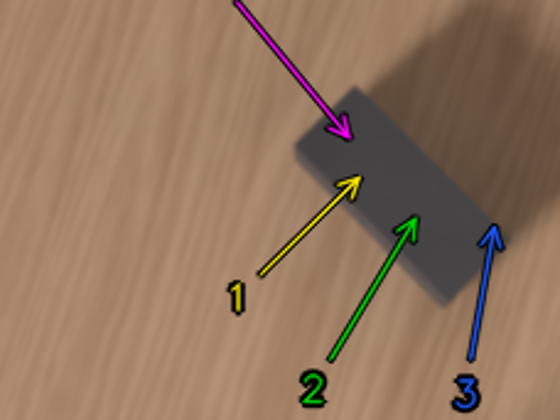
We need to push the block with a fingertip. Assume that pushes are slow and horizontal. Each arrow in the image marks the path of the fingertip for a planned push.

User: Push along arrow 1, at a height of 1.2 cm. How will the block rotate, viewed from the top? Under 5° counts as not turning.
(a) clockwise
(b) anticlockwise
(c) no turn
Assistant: a
